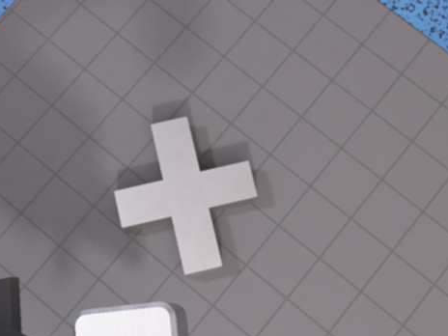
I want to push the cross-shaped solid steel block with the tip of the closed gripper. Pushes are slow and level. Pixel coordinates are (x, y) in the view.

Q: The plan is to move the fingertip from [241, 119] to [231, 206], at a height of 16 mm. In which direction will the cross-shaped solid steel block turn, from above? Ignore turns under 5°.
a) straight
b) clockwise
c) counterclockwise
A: b
